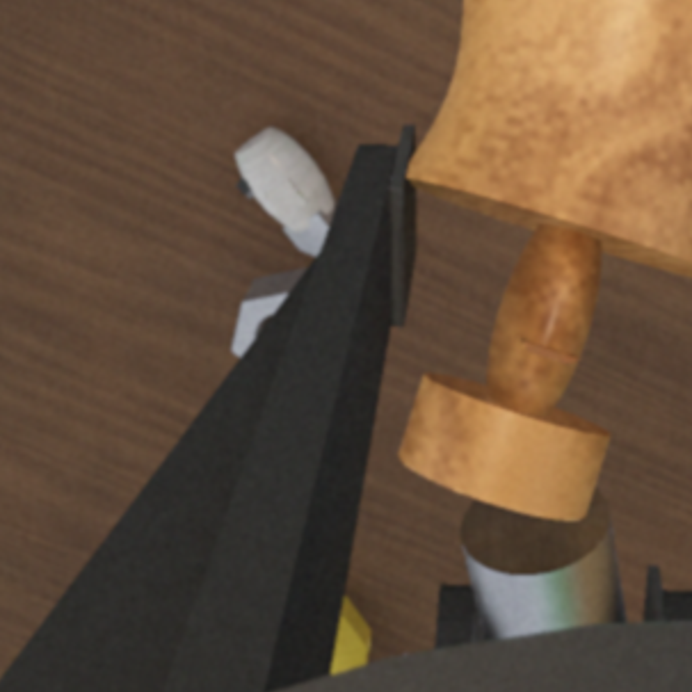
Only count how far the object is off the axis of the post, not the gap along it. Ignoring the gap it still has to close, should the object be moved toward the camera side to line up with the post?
No
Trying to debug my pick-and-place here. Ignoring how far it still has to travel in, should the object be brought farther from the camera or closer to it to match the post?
Farther
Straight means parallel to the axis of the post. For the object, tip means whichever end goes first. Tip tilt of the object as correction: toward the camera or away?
As correction, the tip should be tilted 28.1° away from the camera.
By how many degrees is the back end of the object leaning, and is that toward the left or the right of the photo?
29.0°, toward the right.
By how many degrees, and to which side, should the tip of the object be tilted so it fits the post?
29.0° to the right
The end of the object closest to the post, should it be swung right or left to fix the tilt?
It should be swung right.
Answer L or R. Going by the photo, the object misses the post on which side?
L
